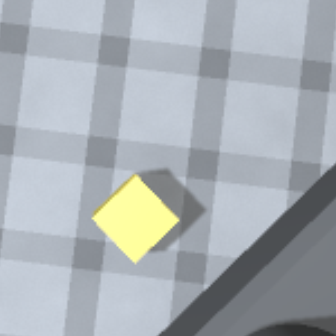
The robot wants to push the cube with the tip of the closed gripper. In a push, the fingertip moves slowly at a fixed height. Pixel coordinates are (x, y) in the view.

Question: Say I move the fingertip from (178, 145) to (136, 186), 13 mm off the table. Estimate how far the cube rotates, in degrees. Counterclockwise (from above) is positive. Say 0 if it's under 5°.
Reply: 22
